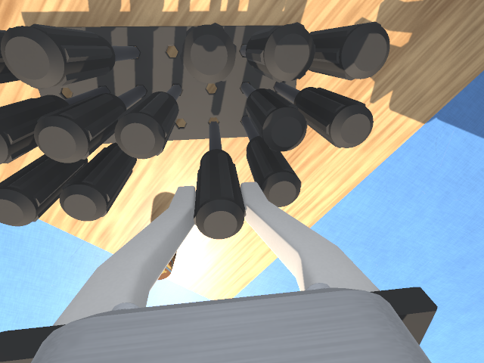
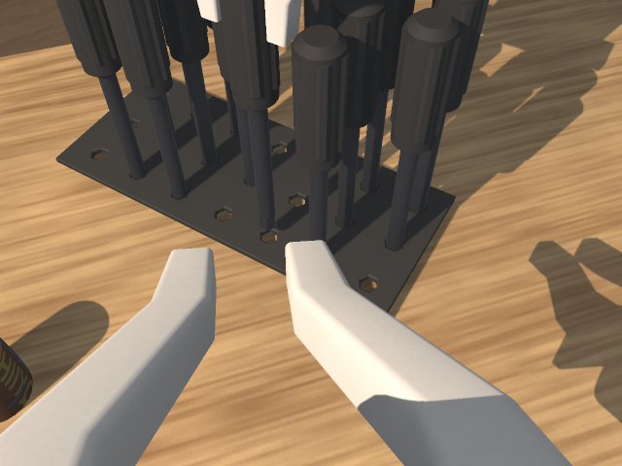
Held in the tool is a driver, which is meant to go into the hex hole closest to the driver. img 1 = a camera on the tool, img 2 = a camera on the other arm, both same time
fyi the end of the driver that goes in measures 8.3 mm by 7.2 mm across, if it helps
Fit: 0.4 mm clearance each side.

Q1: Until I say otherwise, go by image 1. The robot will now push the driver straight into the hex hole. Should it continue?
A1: Yes. It's lined up and straight, so push it straight in.

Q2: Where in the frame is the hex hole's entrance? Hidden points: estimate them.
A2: [213, 122]

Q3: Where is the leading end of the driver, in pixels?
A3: [214, 125]

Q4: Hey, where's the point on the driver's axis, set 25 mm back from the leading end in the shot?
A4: [214, 134]

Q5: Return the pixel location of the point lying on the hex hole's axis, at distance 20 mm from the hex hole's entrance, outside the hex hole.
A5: [214, 128]

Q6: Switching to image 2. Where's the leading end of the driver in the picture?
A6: [267, 224]

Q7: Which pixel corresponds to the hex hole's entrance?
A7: [269, 235]

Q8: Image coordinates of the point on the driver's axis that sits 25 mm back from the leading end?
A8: [264, 192]

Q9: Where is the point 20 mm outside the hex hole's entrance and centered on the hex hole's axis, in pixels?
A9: [266, 210]

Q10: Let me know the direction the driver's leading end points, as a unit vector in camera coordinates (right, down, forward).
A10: [0.01, 0.59, 0.80]

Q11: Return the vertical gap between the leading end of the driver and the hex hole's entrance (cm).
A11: 0.92

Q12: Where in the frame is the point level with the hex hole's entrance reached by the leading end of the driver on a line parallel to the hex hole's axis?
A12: [268, 235]

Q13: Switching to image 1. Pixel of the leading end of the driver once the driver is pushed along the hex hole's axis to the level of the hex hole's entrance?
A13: [213, 122]
